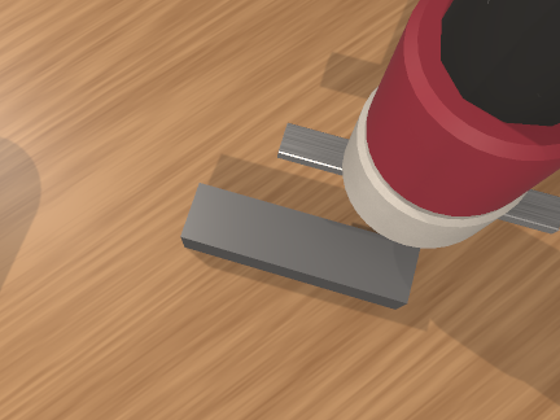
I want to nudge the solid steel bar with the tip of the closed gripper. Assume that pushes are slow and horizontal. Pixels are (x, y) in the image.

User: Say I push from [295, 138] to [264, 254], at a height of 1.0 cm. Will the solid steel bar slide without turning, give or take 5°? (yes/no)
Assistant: no
